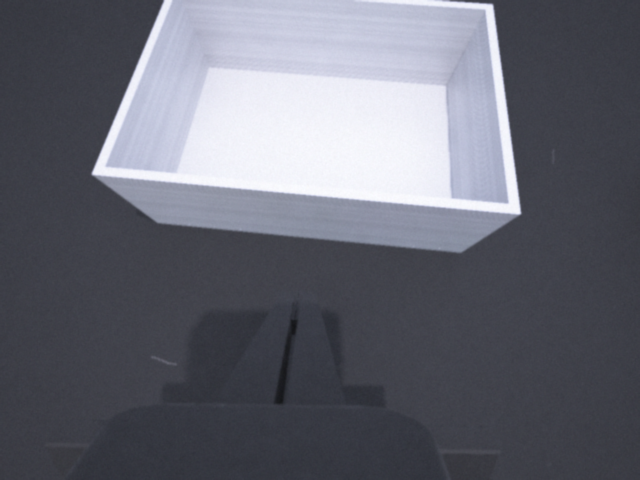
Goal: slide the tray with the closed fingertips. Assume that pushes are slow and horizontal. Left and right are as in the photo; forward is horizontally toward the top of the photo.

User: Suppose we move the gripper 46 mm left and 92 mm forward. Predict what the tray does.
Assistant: It slides, and turns clockwise by about 25° (seen from above).

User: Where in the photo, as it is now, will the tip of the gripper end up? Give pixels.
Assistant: [220, 131]

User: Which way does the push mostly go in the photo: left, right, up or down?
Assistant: up

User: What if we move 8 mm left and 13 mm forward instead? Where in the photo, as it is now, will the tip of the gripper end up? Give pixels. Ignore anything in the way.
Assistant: [281, 269]

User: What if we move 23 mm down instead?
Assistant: [302, 304]
